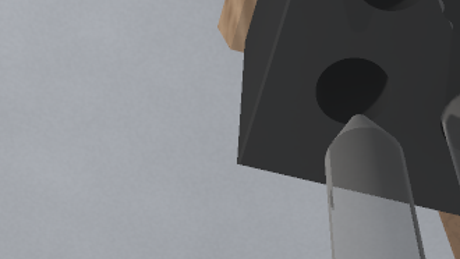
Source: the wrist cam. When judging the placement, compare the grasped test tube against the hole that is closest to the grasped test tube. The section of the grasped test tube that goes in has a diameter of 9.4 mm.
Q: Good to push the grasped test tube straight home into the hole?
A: Yes. It's lined up and straight, so push it straight in.
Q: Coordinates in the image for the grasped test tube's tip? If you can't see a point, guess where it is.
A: (359, 122)
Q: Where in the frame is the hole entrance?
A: (353, 91)
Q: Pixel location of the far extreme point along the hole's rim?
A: (358, 124)
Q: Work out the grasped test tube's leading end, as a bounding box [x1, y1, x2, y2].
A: [349, 114, 368, 130]
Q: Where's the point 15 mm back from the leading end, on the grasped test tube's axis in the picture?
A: (369, 196)
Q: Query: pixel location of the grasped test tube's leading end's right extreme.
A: (368, 121)
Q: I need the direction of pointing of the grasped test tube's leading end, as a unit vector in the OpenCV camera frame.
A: [0.00, -0.32, 0.95]
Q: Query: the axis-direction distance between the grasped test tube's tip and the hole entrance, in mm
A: 7.1
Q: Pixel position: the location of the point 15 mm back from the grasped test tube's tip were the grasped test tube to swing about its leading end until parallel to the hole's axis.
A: (369, 196)
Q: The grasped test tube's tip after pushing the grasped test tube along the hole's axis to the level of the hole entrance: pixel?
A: (355, 93)
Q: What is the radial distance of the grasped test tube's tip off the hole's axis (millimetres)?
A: 0.3
